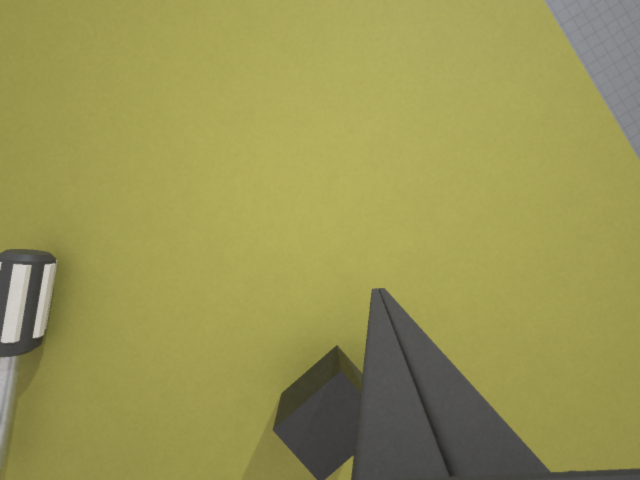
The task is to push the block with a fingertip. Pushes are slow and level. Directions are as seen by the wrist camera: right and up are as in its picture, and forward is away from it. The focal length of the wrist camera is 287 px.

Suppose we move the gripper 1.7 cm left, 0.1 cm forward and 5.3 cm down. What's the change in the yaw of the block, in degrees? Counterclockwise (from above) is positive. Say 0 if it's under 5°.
0
